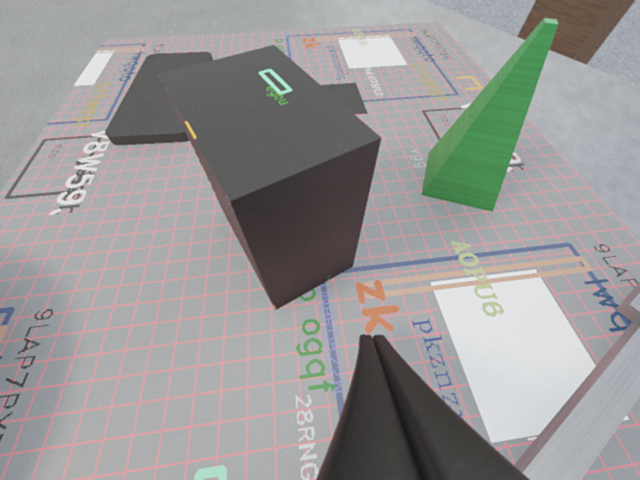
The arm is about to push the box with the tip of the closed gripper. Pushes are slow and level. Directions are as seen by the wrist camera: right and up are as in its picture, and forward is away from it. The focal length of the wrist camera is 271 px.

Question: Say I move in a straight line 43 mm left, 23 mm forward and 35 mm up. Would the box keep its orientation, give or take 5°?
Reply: No.
